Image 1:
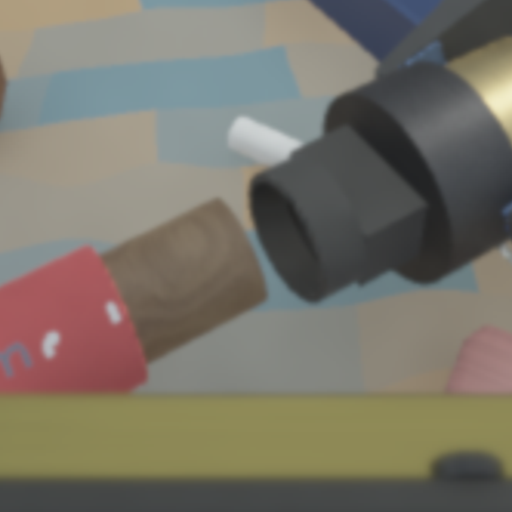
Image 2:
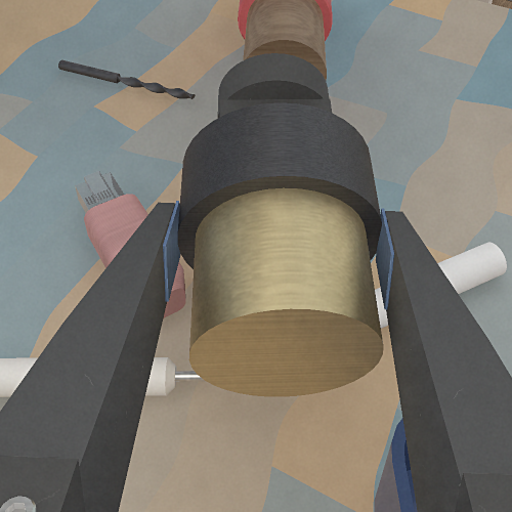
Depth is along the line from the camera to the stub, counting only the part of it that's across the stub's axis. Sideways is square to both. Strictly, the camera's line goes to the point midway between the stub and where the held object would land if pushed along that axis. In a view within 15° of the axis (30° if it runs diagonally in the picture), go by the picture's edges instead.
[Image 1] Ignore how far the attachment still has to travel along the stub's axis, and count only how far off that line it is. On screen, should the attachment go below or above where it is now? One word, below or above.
above
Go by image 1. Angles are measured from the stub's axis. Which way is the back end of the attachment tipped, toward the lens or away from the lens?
Away from the lens
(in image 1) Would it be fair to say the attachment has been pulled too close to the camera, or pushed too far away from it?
pulled
